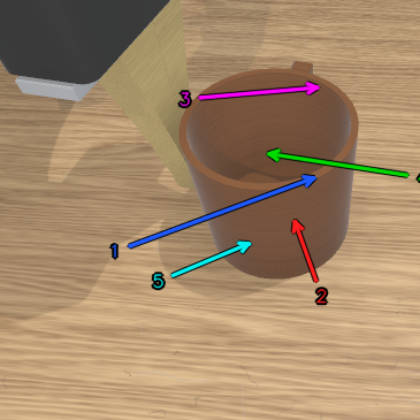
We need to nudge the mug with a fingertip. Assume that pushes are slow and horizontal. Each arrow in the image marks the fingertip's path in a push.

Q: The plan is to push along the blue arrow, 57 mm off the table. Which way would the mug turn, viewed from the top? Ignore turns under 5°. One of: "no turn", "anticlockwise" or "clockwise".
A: anticlockwise
